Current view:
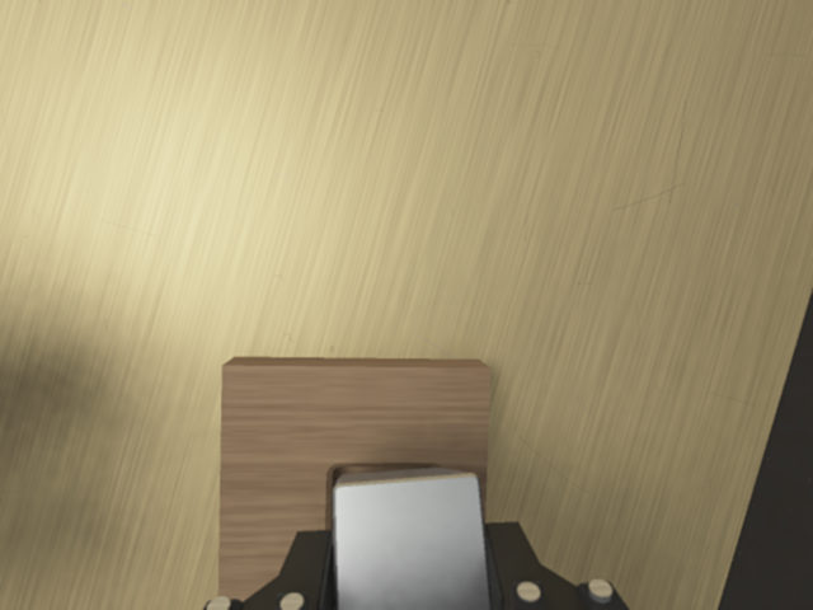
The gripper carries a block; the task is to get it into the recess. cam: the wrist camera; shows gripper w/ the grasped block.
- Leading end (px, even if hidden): [394, 528]
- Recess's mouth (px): [384, 520]
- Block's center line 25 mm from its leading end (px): [401, 540]
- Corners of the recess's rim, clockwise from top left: [332, 468], [438, 468], [435, 571], [329, 574]
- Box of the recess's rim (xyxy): [329, 468, 438, 574]
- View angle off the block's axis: 8 deg
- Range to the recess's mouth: 20.6 cm
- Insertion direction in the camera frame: [-0.10, -0.04, 0.99]
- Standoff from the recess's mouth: 11 mm
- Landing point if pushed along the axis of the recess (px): [392, 512]
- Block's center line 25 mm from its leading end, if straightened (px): [400, 570]
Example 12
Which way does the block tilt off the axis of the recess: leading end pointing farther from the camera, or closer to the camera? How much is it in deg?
19 deg farther
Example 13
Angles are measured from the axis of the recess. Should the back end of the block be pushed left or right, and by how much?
Left, 3°
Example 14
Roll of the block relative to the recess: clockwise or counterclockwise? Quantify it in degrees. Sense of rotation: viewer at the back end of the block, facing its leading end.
4 deg counterclockwise
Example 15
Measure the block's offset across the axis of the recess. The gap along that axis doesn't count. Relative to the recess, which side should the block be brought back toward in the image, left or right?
Left
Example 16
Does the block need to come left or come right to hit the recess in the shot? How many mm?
Left, 3 mm
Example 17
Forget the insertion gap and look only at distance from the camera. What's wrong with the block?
Too close to the camera.
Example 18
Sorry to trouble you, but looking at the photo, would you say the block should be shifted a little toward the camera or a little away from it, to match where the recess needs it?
away
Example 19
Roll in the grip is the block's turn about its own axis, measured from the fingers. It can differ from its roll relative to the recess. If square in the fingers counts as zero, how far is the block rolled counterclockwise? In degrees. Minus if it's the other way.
2
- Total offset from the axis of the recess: 4 mm
